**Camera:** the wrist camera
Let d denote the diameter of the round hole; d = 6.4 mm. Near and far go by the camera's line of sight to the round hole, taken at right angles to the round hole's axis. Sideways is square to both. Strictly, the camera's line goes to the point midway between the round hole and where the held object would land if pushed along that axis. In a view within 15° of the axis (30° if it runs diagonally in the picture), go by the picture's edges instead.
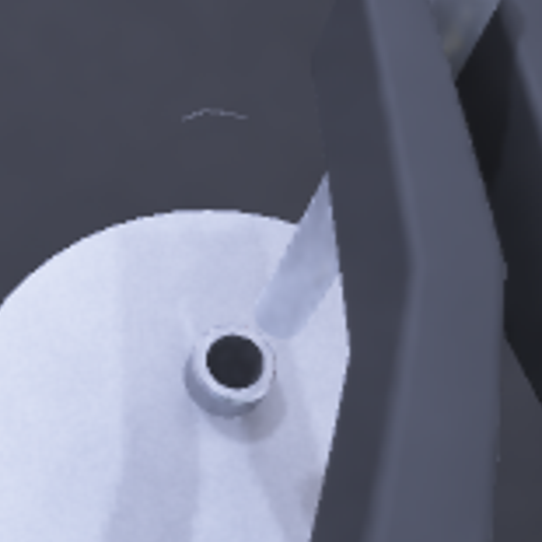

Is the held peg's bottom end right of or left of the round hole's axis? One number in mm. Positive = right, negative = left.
1
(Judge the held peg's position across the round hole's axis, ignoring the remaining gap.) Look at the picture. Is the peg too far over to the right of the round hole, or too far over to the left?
right
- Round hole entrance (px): (235,361)
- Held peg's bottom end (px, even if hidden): (279,316)
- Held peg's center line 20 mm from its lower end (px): (339,214)
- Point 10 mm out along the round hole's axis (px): (260,320)
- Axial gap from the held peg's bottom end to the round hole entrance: 12 mm
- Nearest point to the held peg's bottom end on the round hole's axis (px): (264,312)
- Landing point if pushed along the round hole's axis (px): (249,365)
